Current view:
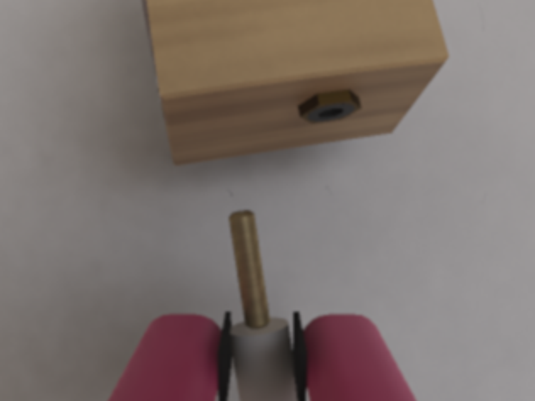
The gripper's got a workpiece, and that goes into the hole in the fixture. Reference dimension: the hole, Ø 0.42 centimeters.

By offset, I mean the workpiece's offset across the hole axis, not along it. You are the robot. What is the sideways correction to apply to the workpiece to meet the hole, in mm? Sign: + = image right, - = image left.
+16.7 mm
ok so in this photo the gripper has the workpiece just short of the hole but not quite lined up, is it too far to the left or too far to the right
too far to the left
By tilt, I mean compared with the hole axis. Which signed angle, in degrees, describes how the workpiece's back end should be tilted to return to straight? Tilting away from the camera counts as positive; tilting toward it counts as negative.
-18°
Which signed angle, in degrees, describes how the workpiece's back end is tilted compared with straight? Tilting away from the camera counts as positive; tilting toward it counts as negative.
+18°
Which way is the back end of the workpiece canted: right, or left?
It's canted left.
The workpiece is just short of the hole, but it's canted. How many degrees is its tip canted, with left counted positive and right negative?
-3°
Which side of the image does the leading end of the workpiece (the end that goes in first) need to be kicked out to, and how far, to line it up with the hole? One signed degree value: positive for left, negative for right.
3°
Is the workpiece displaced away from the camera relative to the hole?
No
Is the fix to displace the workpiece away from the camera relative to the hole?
Yes
